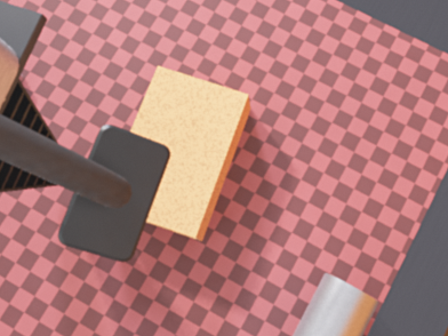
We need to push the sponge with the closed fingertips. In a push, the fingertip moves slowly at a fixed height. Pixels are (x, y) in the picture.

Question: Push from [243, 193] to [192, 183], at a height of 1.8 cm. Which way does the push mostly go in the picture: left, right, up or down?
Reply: left

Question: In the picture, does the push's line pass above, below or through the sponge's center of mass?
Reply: Below it

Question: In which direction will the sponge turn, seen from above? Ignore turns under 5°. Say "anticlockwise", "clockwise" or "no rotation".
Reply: clockwise
